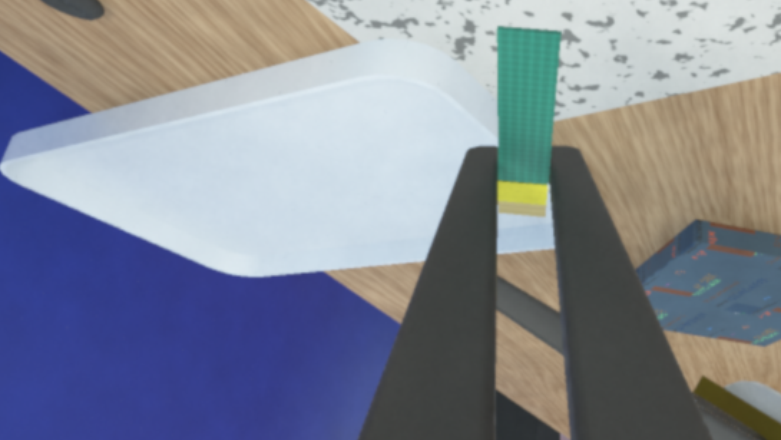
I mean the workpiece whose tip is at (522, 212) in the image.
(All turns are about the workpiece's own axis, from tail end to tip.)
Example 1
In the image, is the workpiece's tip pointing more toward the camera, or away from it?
Away
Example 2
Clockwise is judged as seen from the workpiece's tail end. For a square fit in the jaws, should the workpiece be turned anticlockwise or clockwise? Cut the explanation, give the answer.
Anticlockwise
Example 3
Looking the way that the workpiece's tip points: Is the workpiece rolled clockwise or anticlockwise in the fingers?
Clockwise
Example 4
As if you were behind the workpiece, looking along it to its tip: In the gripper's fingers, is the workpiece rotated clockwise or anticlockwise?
Clockwise
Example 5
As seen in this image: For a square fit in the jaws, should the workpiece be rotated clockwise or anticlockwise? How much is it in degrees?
Anticlockwise, 6°
